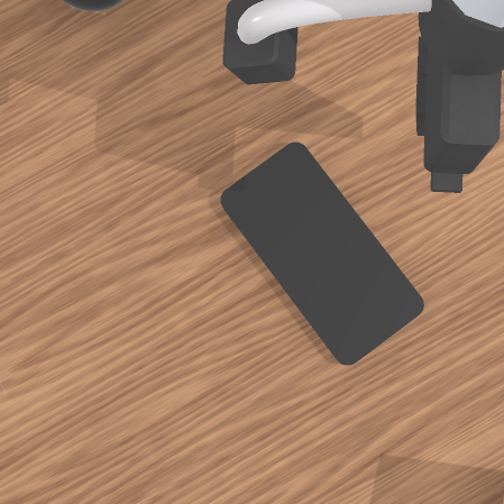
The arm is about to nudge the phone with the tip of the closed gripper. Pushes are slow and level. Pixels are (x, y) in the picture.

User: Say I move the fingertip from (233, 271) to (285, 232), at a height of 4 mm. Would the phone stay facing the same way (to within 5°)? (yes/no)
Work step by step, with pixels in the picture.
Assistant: In the picture, it goes mostly right.
The center of mass is at (321, 252).
The push's line passes above the center of mass.
Pushing right, above the center of mass, turns it clockwise.
Answer: no
